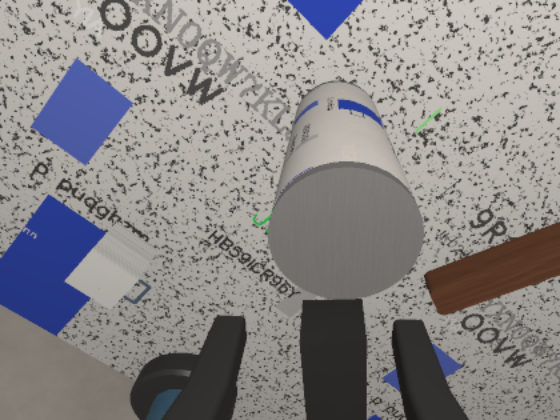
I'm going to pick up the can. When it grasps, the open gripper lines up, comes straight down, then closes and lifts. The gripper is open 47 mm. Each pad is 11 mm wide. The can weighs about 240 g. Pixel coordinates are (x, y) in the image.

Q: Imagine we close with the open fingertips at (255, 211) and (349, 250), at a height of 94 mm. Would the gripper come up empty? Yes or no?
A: Yes
